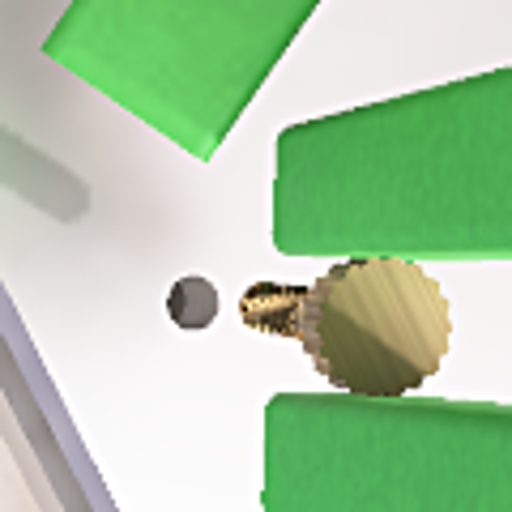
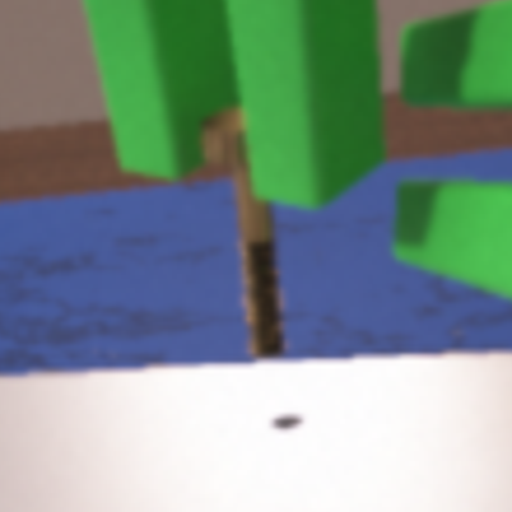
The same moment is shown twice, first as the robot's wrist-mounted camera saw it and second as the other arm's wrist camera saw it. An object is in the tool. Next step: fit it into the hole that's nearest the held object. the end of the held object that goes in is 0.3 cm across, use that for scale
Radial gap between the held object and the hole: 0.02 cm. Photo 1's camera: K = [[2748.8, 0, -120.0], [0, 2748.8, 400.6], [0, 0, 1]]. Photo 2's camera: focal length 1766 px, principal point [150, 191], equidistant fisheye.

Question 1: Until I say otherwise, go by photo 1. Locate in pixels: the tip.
[262, 306]
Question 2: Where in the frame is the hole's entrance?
[193, 303]
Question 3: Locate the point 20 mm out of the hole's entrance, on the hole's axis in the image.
[333, 311]
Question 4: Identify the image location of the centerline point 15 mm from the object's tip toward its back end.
[350, 322]
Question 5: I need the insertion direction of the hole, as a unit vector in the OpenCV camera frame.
[-0.26, -0.06, 0.96]
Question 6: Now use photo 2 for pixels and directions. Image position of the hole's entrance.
[286, 422]
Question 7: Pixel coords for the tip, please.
[268, 353]
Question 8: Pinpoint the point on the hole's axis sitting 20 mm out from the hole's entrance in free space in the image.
[260, 207]
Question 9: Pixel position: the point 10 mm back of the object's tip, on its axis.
[257, 239]
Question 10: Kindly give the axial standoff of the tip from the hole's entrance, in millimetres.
7.4 mm
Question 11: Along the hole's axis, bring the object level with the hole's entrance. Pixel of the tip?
[277, 429]
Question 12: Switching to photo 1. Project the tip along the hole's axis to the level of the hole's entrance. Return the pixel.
[214, 303]
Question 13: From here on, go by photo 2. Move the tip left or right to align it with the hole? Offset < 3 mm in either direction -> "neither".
neither
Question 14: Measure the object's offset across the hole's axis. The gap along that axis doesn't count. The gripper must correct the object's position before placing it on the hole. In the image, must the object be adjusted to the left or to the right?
To the right
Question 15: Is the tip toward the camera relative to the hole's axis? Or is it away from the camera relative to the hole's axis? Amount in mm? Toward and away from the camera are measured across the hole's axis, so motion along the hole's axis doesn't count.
Toward, 1.0 mm
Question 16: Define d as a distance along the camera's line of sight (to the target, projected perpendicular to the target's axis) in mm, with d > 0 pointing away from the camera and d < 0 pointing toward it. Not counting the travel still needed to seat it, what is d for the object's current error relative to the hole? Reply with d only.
-1.0
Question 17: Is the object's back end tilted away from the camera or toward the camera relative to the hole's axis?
Away
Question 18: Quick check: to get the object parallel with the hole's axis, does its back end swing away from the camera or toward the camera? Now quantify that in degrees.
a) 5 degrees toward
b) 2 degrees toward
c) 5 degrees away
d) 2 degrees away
a
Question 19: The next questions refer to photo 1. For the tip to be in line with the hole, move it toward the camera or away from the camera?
Toward
